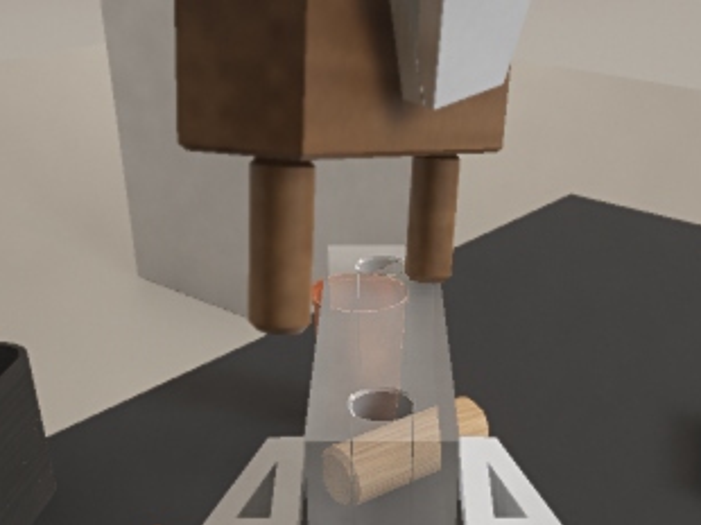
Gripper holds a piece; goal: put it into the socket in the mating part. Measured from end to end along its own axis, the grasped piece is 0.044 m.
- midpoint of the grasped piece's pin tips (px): (364, 301)
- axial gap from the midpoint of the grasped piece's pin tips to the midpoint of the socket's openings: 4 mm

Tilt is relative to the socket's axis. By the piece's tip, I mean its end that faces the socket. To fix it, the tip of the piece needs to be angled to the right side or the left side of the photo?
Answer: It needs to be angled to the right side.

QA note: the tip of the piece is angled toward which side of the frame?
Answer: Left

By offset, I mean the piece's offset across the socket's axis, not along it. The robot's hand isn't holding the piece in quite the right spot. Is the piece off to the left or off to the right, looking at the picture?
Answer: It's off to the left.

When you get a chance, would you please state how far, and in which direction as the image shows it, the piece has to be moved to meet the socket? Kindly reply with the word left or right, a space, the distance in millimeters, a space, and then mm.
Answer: right 1 mm
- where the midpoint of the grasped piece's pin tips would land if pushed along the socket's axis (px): (364, 343)

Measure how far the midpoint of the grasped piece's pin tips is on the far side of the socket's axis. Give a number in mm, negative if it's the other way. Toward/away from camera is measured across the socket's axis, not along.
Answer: -3
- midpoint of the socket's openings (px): (382, 325)

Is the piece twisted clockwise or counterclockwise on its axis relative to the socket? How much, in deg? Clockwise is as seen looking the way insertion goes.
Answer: clockwise, 24°

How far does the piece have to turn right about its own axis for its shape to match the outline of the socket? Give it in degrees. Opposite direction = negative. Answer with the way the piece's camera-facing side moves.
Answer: 24

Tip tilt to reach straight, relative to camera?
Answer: 13° away from the camera.

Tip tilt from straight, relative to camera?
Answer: 13° toward the camera.
